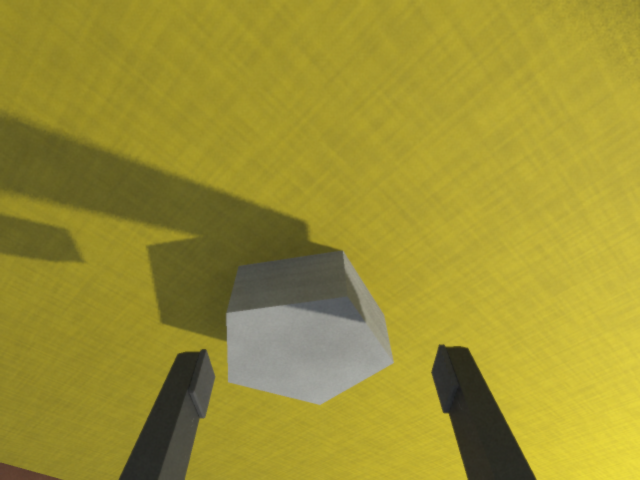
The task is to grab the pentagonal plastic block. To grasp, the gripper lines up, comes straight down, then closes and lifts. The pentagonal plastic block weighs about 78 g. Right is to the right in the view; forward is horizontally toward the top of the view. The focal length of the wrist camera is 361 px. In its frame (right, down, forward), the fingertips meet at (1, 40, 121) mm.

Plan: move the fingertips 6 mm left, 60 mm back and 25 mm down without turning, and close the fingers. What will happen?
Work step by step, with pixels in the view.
Open fingertips: (233, 392) and (386, 389)
Their height above the table: 17 mm
Way in: clear.
The fingers overlap it by 9 mm from their tips.
They only catch its edge, so the first finger pushes it aside.
Answer: A finger catches its edge, and pushes it aside.
